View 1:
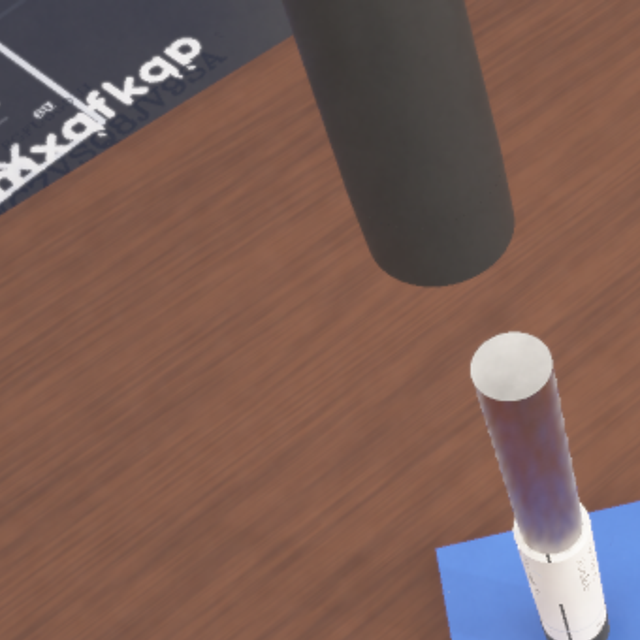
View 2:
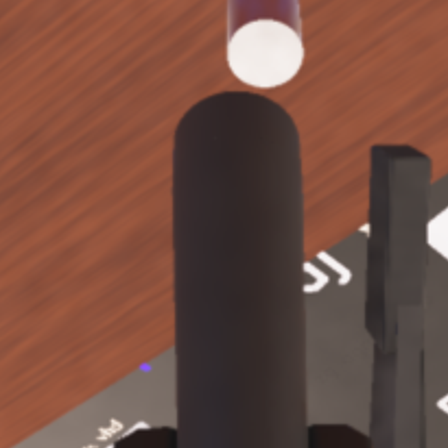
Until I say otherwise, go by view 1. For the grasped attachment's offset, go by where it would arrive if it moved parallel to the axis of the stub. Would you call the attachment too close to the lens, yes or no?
No

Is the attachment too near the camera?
No

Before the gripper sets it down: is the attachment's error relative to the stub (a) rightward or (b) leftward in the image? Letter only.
b

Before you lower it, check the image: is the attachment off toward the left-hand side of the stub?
Yes

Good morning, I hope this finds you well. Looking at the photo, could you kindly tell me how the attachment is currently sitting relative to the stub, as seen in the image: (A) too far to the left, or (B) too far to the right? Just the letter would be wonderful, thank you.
A
